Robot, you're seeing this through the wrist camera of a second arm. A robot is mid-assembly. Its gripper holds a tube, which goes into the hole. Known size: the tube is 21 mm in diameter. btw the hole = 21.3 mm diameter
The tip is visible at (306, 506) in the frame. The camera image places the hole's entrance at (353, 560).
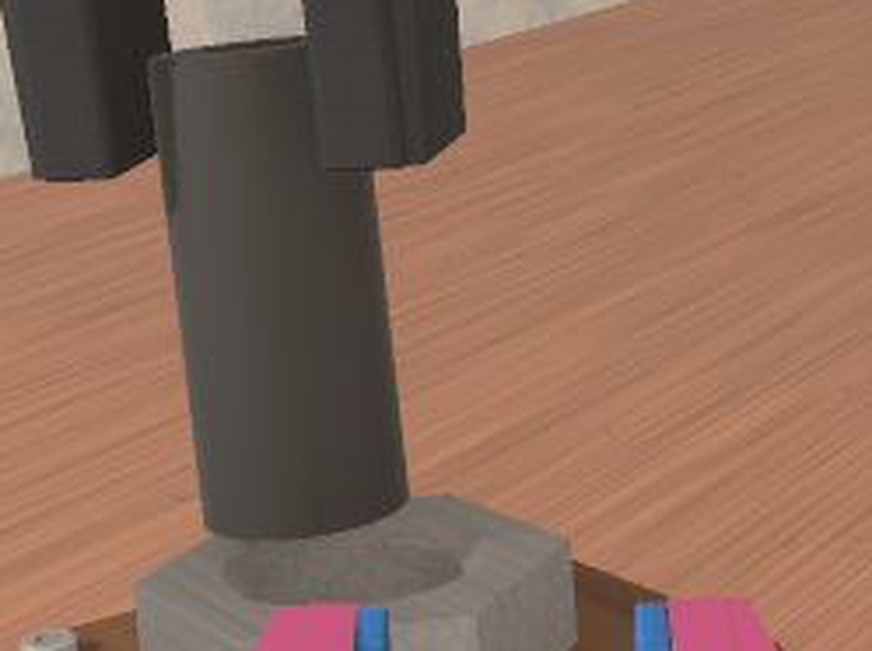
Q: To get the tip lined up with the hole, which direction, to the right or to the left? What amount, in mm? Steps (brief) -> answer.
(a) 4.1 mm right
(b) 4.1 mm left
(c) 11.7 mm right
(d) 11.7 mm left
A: Tip at (306, 506), hole at (353, 560)
Gap along the axis ≈ 2.4 mm
Pushed straight in, it lands at (308, 529)
Its miss has a component of 41.5 px to the left
Scale that way ≈ 10.19 px/mm
Offset = 41.5 / 10.19 = 4.1 mm
Answer: a
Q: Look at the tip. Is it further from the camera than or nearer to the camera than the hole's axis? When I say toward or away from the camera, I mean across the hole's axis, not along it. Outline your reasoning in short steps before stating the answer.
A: Tip at (306, 506), hole at (353, 560)
Gap along the axis ≈ 2.4 mm
Pushed straight in, it lands at (308, 529)
Its miss has a component of 35.0 px further from the camera
Scale that way ≈ 3.22 px/mm
Offset = 35.0 / 3.22 = 10.9 mm
Answer: Further
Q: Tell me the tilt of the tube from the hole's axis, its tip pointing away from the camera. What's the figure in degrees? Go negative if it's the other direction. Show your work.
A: If it were straight, the tube would be seen about 73° from end-on
It's seen about 74° from end-on
Its tail end leans 74 - 73 = 1° further from the camera, so its tip points nearer to the camera
Answer: -1
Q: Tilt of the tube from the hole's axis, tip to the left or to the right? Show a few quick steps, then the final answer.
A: Tip at (306, 506)
30 mm back along its center line: (272, 215)
If it were straight, that would be at (280, 214)
The difference has a component of 8.3 px to the left
At about 10.1 px/mm, that's 8.3 / 10.1 = 0.8 mm
Its tail end leans asin(0.8 / 30) = 2° that way, so its tip points to the right
Answer: Right
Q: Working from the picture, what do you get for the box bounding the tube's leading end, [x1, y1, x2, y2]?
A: [203, 475, 409, 541]
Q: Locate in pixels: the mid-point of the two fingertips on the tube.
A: (250, 155)
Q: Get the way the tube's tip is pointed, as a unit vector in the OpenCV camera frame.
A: [0.11, 0.99, 0.10]
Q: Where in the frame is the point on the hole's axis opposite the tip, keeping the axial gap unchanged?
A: (351, 536)
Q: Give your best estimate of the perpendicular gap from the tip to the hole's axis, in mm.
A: 11.6 mm
